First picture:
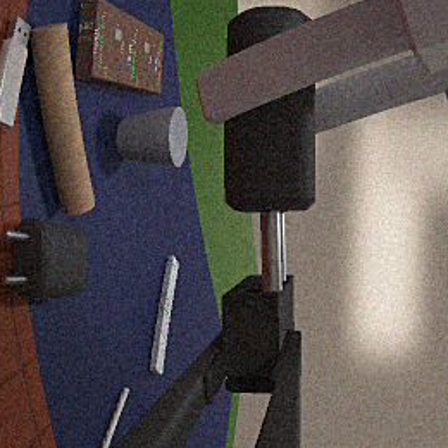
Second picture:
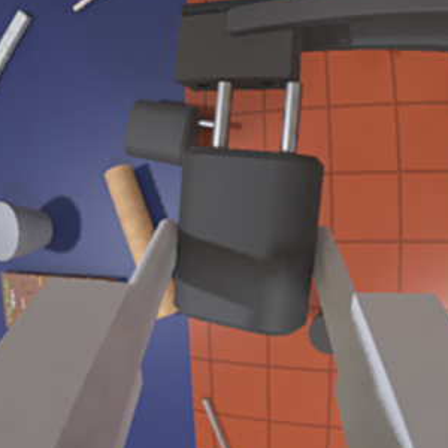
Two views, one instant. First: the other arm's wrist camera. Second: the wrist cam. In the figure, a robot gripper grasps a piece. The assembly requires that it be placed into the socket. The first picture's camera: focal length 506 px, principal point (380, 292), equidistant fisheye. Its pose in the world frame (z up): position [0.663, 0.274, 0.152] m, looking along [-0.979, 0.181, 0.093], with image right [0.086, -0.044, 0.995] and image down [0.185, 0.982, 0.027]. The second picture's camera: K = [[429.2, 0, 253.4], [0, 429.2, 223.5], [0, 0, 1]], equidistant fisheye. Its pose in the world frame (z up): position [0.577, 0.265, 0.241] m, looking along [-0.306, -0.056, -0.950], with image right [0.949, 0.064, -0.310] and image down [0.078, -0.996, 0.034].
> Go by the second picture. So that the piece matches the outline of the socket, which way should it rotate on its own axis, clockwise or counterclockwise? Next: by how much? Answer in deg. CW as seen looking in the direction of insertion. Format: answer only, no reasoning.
4 deg clockwise

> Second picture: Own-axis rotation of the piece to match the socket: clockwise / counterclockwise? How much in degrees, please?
4 deg clockwise

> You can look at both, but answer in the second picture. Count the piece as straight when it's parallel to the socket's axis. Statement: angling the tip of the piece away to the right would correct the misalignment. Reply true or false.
false

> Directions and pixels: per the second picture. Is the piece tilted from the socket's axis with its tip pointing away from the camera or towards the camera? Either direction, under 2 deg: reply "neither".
towards

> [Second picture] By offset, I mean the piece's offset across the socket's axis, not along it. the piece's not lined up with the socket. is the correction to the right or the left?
to the left

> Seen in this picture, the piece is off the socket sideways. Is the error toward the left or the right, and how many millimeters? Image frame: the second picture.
Toward the right, 5.9 mm

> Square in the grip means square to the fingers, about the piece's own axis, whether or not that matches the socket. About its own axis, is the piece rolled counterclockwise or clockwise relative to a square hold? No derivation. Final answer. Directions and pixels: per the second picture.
counterclockwise

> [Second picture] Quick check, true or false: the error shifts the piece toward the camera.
True

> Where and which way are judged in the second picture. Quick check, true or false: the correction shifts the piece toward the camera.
False

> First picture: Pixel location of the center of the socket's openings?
(261, 284)

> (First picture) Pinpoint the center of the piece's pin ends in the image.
(275, 286)

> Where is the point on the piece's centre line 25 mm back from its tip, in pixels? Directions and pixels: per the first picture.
(272, 182)

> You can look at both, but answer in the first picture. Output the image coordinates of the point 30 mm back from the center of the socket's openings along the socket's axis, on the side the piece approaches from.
(262, 166)

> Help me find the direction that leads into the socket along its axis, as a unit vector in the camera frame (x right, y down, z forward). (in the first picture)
[-0.03, 0.98, 0.18]

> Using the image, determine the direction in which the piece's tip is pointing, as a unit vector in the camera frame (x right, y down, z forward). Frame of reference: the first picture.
[0.01, 0.99, 0.14]

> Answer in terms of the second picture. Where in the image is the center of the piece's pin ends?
(259, 82)

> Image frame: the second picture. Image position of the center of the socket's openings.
(237, 84)

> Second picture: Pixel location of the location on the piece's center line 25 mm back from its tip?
(250, 177)

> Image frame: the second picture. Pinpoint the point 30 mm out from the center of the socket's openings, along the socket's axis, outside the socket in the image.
(230, 192)

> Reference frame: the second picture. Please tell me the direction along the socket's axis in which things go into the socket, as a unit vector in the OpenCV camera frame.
[0.06, -1.00, -0.07]

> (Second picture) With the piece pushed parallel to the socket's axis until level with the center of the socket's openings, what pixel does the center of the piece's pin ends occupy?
(259, 79)

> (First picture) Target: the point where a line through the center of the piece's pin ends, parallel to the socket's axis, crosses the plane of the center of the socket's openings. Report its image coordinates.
(275, 289)

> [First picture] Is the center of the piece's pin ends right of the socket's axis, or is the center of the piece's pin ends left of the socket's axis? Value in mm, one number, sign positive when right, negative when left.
+3.5
